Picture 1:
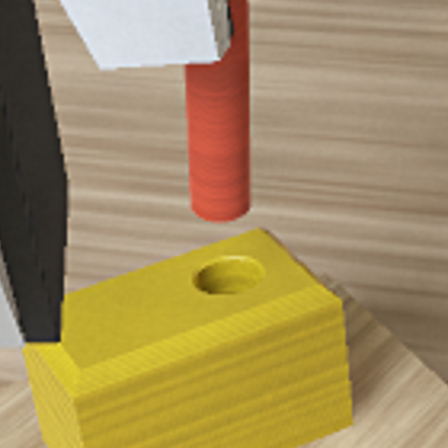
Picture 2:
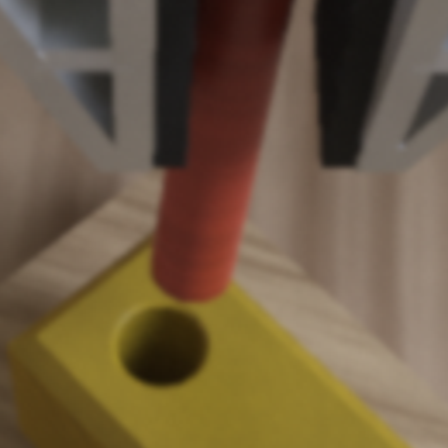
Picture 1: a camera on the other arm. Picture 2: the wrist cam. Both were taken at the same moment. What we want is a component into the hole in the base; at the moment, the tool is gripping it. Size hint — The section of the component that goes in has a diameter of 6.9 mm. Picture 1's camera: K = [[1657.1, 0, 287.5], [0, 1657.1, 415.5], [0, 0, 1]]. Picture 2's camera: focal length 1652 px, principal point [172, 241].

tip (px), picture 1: [220, 203]
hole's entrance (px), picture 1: [228, 274]
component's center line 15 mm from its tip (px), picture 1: [217, 90]
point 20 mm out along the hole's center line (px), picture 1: [207, 123]
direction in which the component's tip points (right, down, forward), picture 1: [-0.01, 0.72, 0.70]
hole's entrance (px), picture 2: [160, 344]
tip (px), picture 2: [191, 269]
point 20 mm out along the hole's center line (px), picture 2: [163, 226]
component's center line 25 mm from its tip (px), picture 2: [232, 57]
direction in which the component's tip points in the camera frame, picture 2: [-0.11, 0.61, 0.79]
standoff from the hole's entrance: 11 mm
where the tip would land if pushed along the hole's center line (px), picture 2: [187, 332]
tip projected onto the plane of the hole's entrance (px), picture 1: [232, 286]
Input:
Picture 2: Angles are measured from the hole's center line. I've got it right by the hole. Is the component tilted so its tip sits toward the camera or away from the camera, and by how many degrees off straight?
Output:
Tip toward the camera, 8°
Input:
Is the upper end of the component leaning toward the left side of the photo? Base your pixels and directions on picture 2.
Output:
No
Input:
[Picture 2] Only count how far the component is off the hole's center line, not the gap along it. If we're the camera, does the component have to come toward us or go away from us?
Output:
toward us
